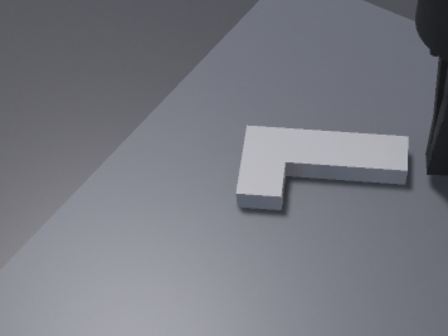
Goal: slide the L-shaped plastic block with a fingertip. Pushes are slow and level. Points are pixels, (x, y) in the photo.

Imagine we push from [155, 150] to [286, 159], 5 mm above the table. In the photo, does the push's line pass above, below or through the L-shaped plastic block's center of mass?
Through it

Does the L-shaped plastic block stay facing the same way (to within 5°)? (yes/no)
yes
